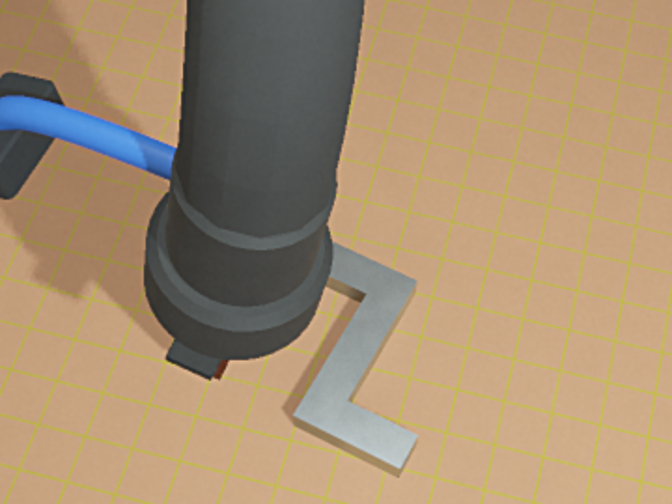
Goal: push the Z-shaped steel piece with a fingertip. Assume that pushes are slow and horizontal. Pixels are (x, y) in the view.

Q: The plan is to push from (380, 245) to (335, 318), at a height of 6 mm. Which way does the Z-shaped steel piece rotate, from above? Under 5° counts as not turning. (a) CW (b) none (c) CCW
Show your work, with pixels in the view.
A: In the view, it goes mostly down.
The center of mass is at (357, 351).
The push's line passes left of the center of mass.
Pushing down, left of the center of mass, turns it counterclockwise.
Answer: c
